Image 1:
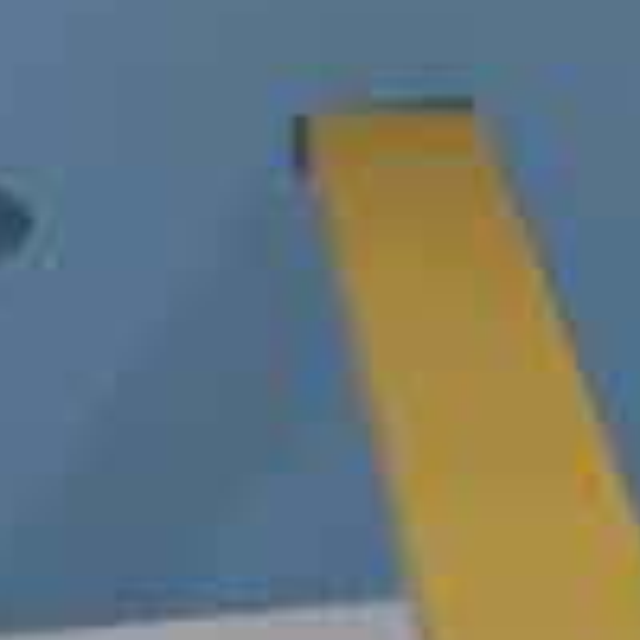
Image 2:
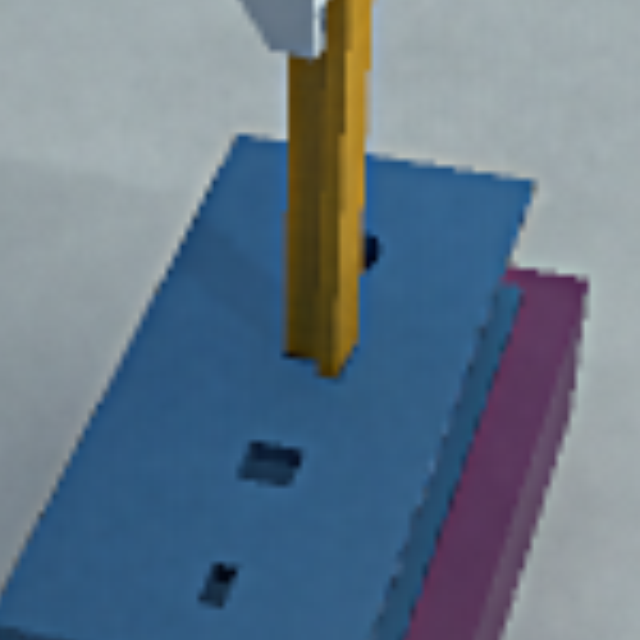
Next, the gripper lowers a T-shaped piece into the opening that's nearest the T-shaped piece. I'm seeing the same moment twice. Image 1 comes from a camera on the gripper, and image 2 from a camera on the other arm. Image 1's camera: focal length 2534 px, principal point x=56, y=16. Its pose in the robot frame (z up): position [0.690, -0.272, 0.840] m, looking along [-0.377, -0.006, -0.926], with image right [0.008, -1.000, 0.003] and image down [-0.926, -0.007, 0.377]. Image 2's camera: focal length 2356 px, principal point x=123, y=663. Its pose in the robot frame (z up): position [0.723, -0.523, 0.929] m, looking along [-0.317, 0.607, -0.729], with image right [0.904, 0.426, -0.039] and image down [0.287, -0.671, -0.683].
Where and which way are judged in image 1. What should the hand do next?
Turn the T-shaped piece 6.3° counterclockwise, as seen from its rear end. Then push it straight in.
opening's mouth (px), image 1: x=385, y=185
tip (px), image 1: x=386, y=187
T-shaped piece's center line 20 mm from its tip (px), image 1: x=445, y=386
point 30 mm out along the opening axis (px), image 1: x=477, y=513
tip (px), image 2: x=316, y=353
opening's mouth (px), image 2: x=316, y=354
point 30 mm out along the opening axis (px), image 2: x=321, y=170
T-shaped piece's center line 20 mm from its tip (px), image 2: x=320, y=234
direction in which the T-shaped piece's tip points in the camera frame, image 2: [0.04, 0.68, 0.73]
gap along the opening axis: 0.2 mm
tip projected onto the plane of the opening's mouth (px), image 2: x=316, y=354
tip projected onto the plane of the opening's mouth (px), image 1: x=386, y=185
